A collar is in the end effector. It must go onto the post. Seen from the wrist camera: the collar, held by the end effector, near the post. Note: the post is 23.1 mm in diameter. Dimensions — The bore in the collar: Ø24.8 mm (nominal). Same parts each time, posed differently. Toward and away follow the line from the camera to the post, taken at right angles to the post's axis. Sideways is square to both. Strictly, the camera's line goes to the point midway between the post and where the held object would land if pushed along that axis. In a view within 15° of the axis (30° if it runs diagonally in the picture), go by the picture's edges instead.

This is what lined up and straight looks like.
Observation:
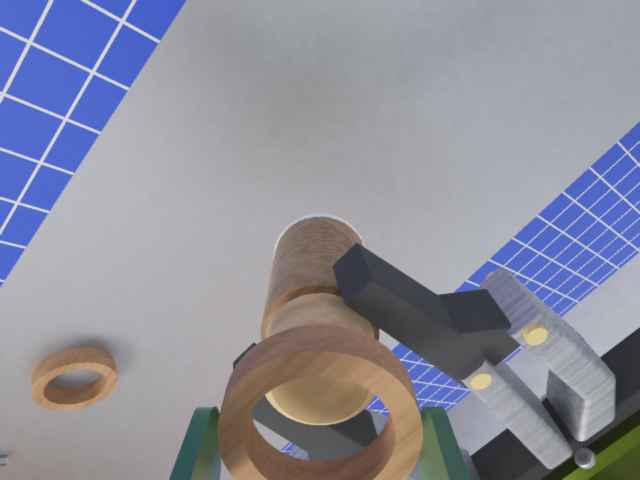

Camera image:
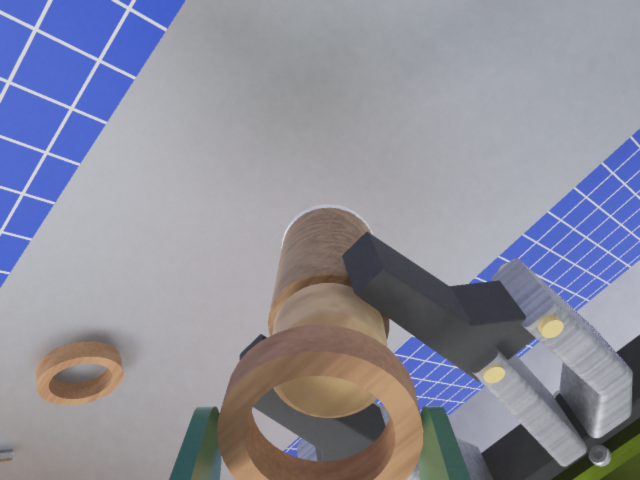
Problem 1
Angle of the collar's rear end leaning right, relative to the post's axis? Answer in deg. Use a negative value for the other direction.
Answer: -1
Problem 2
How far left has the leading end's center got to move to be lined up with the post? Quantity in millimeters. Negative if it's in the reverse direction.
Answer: -1.4
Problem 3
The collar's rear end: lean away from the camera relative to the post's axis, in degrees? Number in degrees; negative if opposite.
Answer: 0
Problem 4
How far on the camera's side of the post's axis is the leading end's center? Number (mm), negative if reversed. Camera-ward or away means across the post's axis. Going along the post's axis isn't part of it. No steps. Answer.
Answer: -3.2
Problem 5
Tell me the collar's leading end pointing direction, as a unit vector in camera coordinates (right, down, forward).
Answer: [0.03, -0.37, 0.93]
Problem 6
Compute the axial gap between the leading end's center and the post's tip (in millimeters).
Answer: 5.1 mm

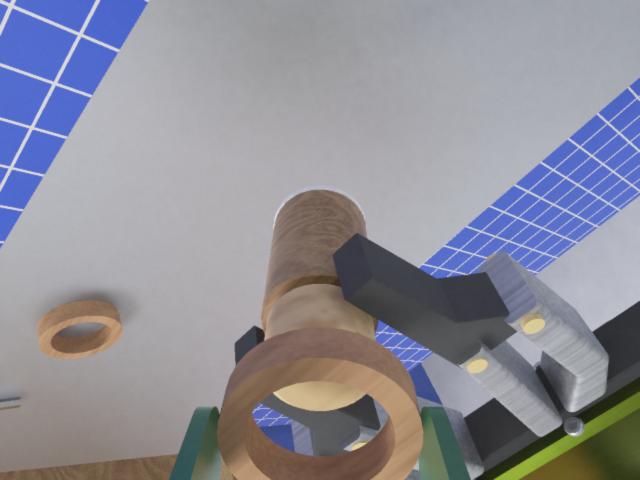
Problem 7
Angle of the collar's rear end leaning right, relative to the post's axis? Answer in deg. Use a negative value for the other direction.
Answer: -1
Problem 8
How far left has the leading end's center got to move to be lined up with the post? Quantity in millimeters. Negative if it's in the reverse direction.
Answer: +0.1
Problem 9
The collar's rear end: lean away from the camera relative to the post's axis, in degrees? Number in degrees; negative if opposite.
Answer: -4
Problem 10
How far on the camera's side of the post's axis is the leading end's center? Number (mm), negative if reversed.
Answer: +1.9
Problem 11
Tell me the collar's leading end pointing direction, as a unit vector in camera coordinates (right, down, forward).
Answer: [0.01, -0.44, 0.90]
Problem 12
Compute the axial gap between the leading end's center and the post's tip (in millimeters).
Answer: 9.4 mm

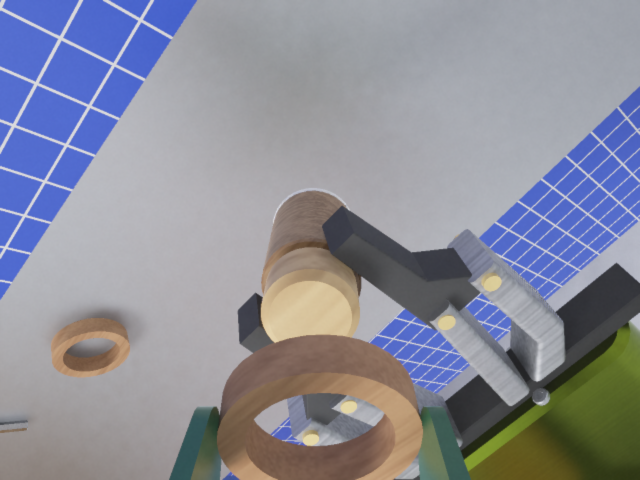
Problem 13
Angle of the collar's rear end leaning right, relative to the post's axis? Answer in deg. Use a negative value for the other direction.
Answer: +2
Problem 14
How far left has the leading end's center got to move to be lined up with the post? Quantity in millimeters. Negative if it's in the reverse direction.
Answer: +2.0
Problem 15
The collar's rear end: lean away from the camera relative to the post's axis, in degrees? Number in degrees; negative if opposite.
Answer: +13
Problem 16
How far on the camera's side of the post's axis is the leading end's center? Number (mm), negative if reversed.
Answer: +1.1
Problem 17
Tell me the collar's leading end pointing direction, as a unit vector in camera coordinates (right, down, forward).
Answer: [-0.04, -0.57, 0.82]
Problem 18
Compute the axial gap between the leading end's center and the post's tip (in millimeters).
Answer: 31.5 mm

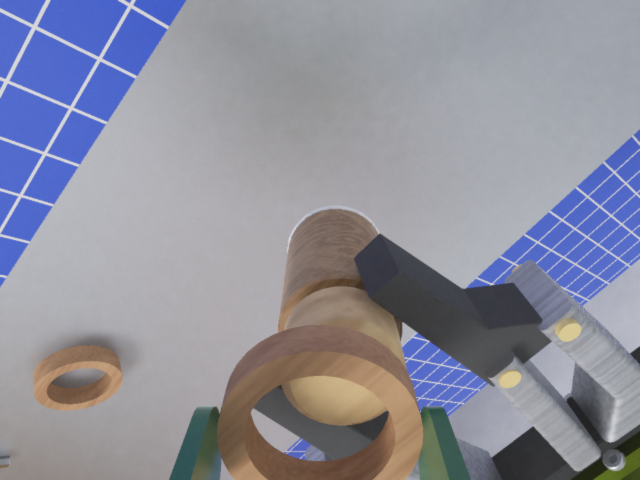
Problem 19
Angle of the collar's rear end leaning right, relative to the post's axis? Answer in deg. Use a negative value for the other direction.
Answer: 0
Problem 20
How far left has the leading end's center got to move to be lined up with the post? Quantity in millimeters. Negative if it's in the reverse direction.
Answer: -4.3
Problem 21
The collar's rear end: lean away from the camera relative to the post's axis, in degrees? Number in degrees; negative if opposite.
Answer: 0
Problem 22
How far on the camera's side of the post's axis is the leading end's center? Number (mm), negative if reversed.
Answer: -3.8
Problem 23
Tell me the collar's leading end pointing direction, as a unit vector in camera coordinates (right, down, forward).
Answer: [0.00, -0.37, 0.93]
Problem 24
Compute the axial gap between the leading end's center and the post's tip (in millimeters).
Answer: 2.1 mm

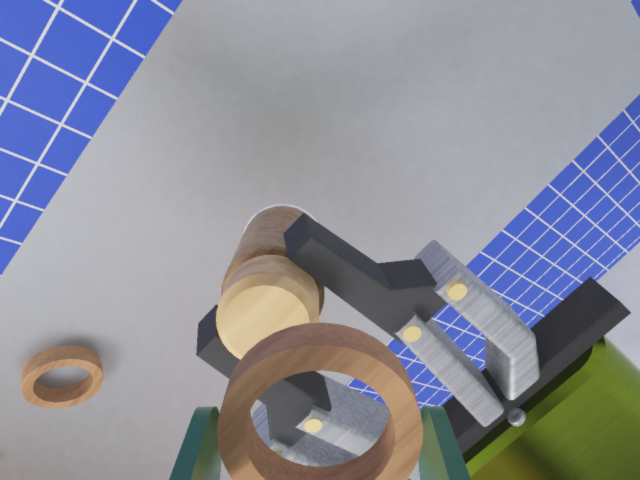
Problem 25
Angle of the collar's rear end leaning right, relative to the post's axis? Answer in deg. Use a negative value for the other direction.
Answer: 0
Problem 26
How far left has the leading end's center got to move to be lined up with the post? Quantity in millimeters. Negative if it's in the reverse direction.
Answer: +12.0
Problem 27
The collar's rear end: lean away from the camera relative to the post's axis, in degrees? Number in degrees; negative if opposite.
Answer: 0
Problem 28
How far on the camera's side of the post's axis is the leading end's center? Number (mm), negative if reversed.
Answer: -2.2
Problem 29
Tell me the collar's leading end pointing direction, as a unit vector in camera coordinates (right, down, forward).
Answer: [0.00, -0.30, 0.95]
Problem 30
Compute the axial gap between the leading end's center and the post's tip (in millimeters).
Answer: 26.3 mm

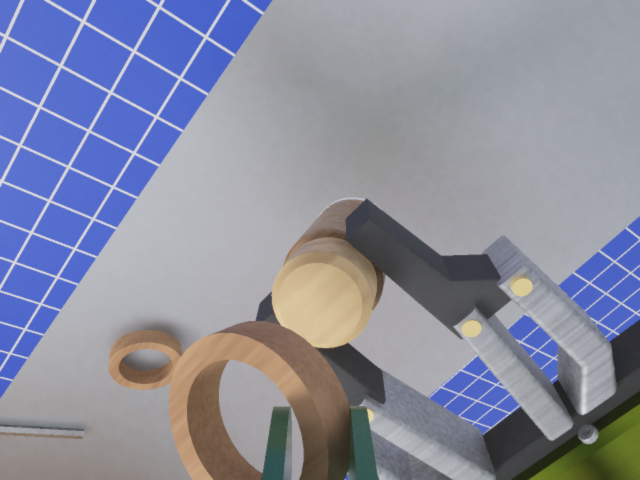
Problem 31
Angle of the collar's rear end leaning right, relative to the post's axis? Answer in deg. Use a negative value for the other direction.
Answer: -22
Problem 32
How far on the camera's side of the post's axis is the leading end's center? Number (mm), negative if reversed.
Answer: -9.9
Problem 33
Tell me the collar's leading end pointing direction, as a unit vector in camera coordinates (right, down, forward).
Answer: [0.53, -0.13, 0.83]
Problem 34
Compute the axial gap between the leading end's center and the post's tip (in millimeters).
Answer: 29.9 mm
